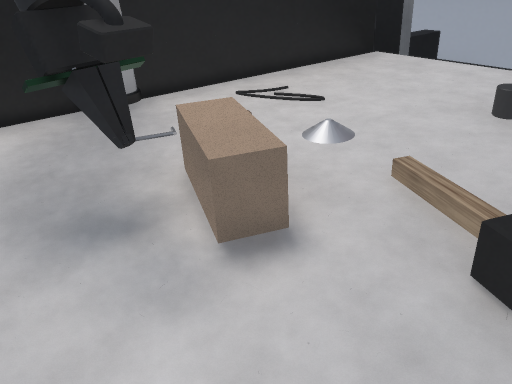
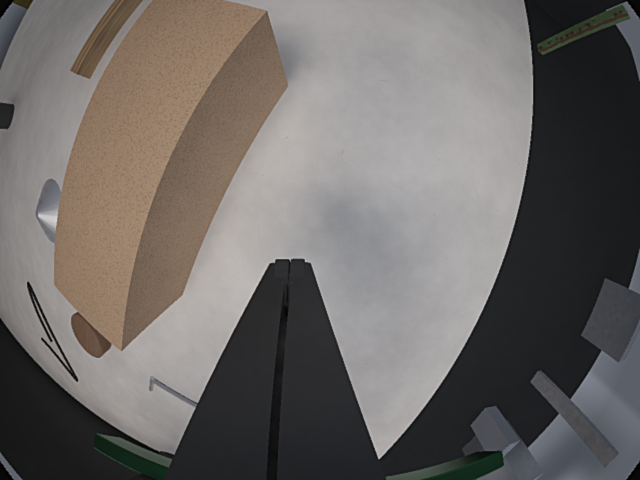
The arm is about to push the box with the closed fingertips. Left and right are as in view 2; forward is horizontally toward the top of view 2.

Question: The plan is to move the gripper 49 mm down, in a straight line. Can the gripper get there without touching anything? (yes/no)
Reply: yes

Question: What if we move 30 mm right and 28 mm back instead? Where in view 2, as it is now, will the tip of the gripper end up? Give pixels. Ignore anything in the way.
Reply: (364, 327)

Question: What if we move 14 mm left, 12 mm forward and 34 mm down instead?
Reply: (270, 224)

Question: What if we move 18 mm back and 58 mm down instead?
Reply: (301, 265)

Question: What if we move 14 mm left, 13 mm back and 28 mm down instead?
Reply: (271, 273)

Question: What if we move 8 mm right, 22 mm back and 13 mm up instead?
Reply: (311, 336)

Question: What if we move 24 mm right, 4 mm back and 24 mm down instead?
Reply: (346, 259)

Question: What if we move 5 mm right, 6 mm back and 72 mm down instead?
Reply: (310, 243)

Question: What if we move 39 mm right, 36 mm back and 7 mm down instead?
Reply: (377, 333)
